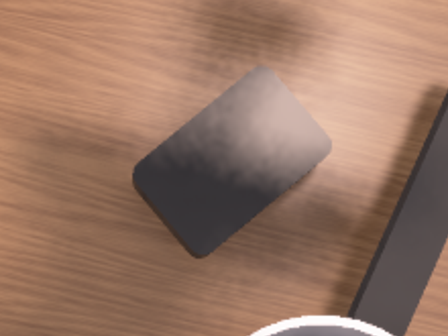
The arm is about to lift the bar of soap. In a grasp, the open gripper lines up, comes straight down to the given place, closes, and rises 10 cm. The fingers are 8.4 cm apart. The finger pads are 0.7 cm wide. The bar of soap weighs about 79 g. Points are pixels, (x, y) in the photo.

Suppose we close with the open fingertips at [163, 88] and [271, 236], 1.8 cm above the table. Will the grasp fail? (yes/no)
no
